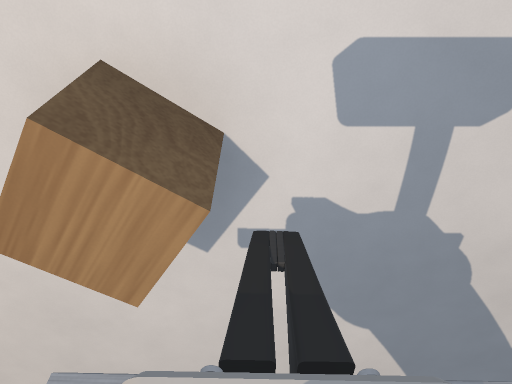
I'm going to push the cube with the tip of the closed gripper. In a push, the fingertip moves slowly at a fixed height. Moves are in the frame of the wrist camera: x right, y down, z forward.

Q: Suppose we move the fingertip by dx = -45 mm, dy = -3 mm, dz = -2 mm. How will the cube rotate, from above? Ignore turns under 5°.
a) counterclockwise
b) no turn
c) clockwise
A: b
